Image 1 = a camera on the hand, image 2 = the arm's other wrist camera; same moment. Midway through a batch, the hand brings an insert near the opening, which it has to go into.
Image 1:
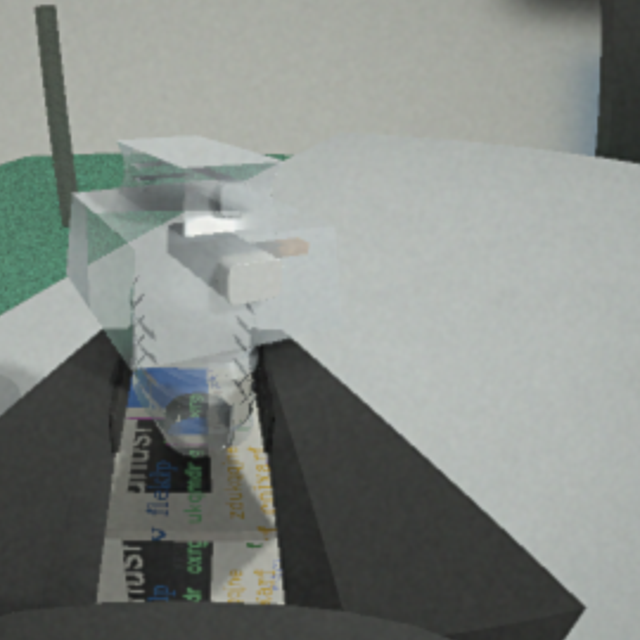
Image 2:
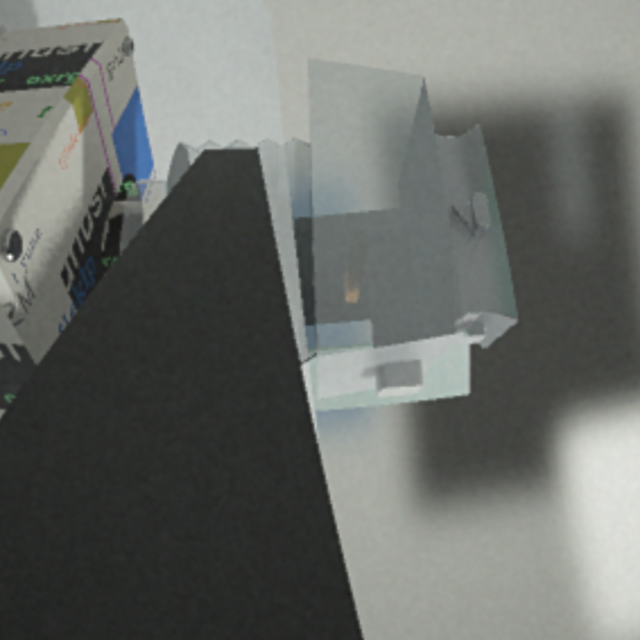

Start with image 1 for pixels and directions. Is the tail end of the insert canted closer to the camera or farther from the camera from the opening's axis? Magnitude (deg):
0°
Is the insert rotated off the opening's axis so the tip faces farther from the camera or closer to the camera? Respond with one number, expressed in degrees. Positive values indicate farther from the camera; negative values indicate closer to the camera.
0
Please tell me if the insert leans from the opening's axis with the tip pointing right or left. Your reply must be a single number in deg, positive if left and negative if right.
0
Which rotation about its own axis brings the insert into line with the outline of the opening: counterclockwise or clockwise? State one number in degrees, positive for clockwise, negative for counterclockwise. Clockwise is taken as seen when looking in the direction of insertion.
24
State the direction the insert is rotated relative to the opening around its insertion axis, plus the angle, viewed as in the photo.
counterclockwise, 24°
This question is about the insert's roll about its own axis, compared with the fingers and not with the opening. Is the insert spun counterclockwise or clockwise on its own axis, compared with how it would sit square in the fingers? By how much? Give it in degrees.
Counterclockwise, 24°
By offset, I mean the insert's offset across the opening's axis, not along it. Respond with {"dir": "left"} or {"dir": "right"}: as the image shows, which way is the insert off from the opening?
{"dir": "left"}
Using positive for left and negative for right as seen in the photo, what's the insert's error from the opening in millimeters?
+2.6 mm
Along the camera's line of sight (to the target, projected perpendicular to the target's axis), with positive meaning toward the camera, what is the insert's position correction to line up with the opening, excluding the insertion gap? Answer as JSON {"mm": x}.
{"mm": -7.8}
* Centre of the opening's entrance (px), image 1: [198, 422]
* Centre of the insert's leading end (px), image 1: [189, 424]
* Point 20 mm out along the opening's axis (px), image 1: [199, 363]
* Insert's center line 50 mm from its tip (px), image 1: [190, 254]
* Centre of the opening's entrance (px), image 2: [124, 233]
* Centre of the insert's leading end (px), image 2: [133, 247]
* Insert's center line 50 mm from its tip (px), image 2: [367, 242]
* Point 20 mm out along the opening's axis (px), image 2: [209, 232]
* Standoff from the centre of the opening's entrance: 4.5 mm
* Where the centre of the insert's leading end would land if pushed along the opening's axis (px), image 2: [114, 247]
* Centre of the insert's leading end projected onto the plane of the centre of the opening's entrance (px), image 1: [189, 437]
